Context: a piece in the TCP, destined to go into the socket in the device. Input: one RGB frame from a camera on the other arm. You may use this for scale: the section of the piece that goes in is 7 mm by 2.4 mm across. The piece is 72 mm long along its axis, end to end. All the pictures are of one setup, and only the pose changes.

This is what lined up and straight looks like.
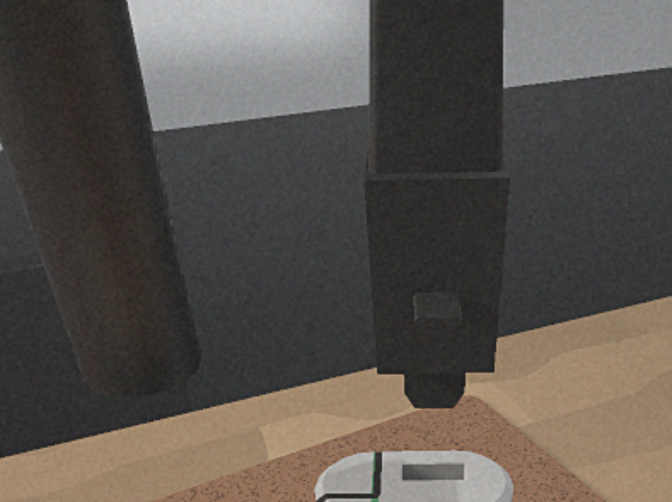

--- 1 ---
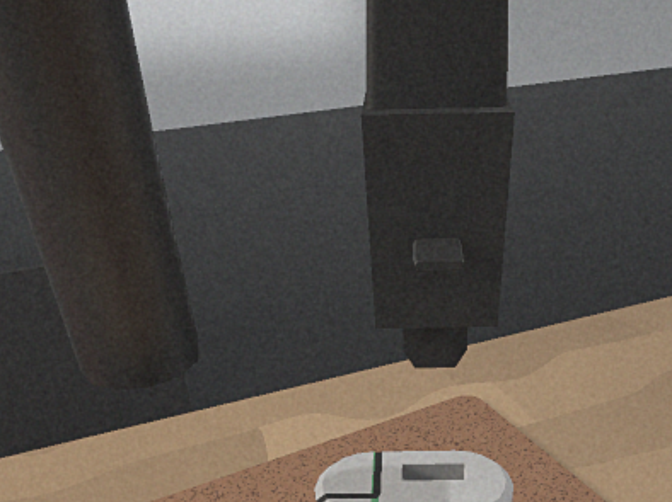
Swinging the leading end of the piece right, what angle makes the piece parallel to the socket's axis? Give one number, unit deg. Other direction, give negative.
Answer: 0.0

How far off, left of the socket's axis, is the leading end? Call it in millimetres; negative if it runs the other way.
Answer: 0.0

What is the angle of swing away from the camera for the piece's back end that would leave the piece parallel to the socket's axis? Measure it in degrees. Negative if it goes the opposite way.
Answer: 0.0

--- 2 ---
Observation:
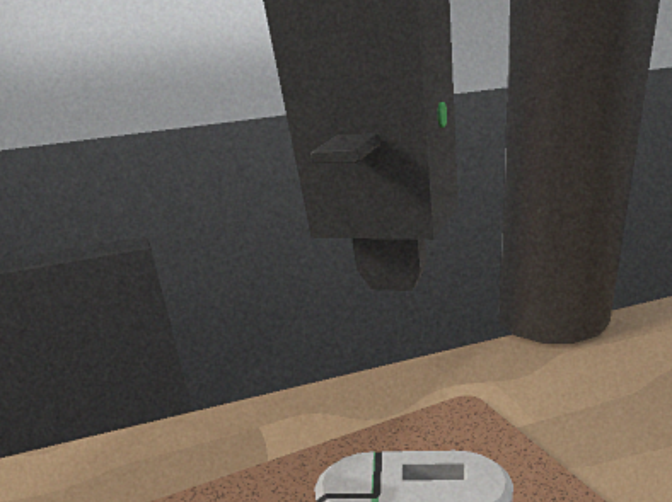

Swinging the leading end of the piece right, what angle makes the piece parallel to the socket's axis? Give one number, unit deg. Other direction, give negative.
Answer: -4.8

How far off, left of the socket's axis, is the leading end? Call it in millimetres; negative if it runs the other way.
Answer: 4.3

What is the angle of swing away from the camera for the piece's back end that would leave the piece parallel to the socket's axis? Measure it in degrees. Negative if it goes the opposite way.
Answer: -0.9

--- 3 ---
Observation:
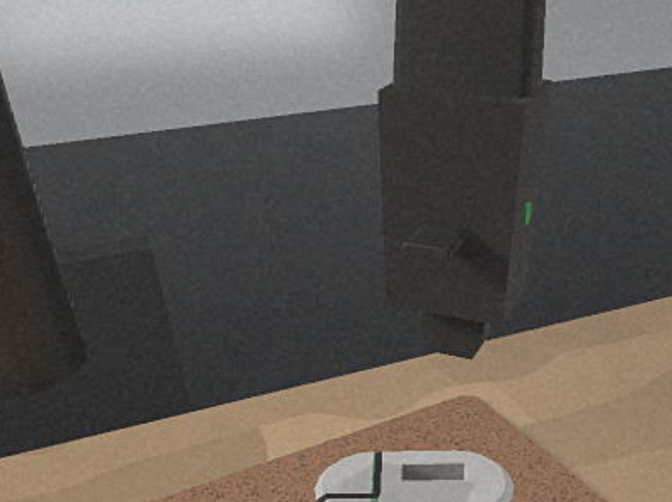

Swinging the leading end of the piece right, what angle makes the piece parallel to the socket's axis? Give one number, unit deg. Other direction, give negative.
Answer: 1.1

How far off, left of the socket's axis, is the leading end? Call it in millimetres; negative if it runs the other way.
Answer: -2.3

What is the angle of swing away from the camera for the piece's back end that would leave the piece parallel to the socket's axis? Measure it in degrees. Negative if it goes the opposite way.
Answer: 1.8

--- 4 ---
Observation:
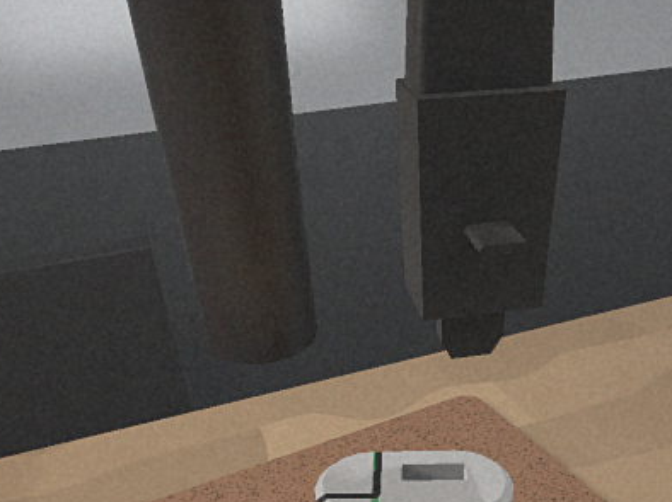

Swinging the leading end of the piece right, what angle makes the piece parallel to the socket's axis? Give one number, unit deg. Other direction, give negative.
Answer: -0.3

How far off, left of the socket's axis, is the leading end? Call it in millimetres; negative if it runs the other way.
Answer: -3.9

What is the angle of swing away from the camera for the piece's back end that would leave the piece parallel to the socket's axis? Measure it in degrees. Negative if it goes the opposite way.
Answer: 0.0

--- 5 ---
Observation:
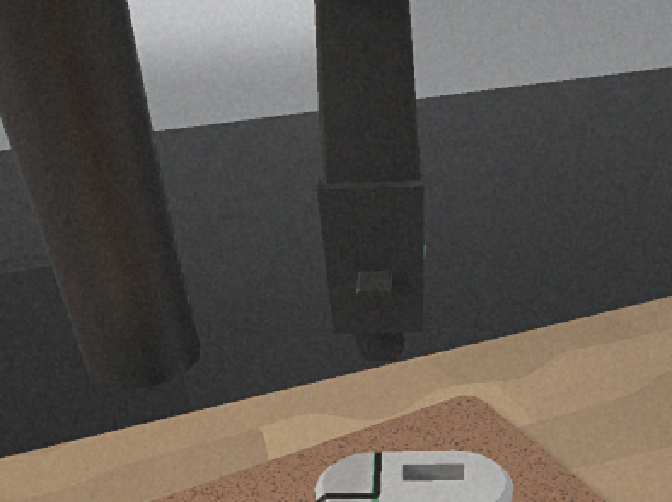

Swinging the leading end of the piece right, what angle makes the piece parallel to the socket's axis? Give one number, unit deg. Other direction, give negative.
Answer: -0.2

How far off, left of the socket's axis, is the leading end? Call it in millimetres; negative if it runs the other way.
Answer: 6.9

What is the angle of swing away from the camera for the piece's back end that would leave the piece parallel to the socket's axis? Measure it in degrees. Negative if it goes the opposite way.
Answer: 2.5

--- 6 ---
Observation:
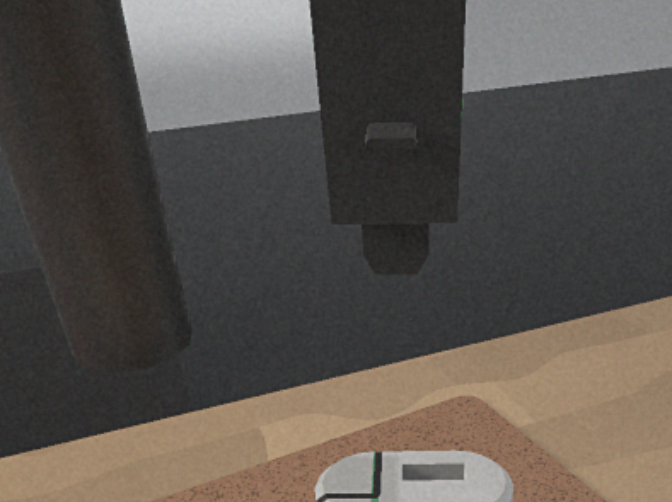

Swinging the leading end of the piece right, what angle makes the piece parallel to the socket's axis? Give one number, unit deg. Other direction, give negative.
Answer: 0.0

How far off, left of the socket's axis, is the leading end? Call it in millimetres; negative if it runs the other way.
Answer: 4.1

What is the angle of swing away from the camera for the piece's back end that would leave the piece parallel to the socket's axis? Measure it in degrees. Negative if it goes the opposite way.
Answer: 0.0

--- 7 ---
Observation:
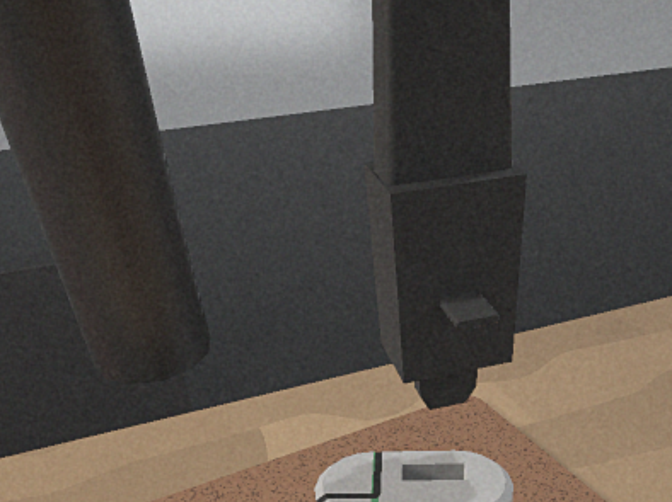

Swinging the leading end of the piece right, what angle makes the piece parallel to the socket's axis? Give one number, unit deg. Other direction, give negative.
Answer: -1.3

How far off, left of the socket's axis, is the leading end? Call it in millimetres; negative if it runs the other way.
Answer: -1.4

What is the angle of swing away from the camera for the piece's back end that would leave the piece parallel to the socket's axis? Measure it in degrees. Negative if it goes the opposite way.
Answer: 2.0
